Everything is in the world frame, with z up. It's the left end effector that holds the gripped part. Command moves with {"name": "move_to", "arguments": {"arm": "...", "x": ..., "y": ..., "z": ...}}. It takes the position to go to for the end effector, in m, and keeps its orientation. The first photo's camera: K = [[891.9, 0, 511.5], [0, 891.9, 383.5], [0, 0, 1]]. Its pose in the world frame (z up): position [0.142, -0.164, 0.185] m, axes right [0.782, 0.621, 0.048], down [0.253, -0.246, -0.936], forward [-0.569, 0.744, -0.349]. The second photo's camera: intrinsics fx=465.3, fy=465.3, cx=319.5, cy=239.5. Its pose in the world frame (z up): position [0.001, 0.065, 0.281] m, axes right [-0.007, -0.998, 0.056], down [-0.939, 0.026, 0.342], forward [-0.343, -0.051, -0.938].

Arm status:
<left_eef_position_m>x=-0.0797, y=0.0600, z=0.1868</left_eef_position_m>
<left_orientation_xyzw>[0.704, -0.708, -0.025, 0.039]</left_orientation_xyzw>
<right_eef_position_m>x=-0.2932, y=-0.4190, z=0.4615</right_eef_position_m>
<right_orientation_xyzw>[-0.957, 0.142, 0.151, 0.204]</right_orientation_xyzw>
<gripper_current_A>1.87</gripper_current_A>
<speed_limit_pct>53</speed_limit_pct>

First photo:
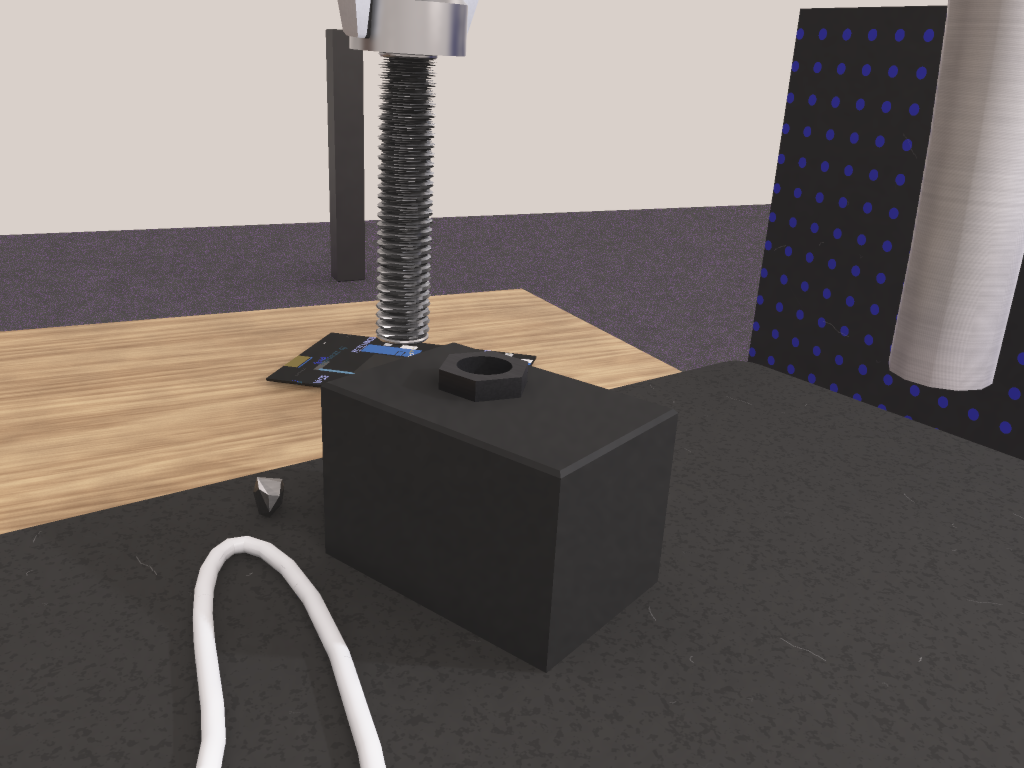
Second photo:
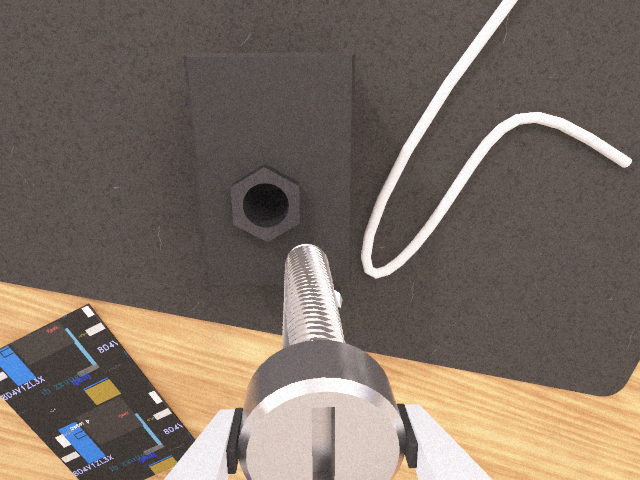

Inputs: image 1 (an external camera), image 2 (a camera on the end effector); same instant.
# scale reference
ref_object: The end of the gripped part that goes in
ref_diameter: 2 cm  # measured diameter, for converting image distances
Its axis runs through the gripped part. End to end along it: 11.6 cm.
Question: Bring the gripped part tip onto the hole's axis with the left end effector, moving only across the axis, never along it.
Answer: {"name": "move_to", "arguments": {"arm": "left", "x": -0.0546, "y": 0.0778, "z": 0.1868}}
